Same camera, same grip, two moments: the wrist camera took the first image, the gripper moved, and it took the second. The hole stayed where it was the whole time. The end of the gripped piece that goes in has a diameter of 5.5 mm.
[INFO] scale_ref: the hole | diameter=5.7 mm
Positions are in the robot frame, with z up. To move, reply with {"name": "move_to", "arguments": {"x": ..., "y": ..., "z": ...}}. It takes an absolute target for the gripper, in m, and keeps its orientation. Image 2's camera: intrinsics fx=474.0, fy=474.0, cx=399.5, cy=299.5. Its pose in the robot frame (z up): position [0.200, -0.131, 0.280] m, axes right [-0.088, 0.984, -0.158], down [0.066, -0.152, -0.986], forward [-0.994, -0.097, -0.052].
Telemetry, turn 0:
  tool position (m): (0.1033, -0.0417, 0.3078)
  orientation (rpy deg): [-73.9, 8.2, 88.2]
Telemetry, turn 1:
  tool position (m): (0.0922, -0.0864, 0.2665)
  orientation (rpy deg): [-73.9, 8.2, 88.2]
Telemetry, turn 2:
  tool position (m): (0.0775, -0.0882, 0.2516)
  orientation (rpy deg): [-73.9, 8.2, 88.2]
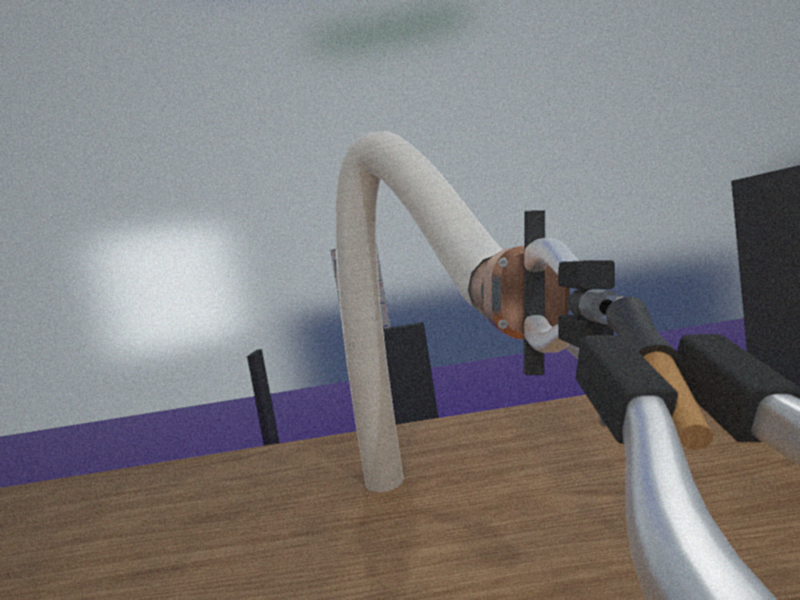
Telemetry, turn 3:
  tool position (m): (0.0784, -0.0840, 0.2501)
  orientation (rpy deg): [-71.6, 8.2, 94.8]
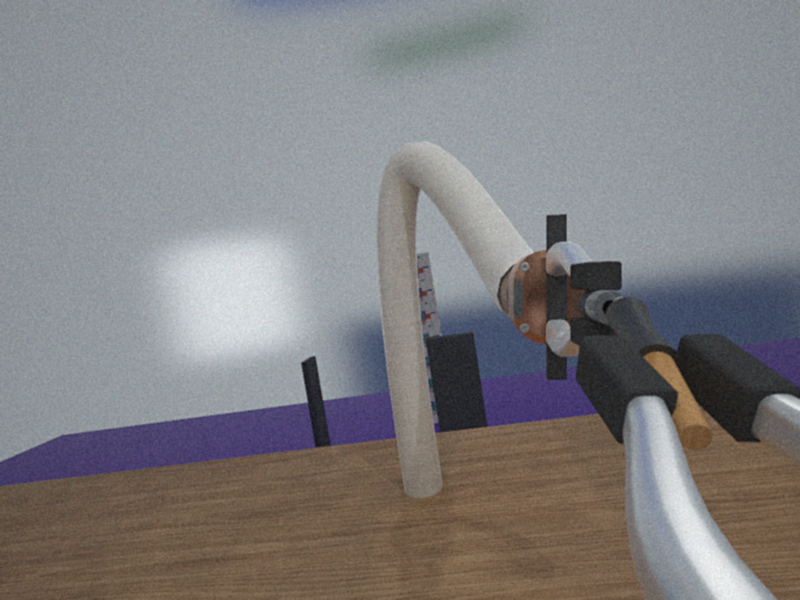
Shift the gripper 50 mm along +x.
{"name": "move_to", "arguments": {"x": 0.1284, "y": -0.0840, "z": 0.2501}}
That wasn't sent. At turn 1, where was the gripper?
(0.0922, -0.0864, 0.2665)
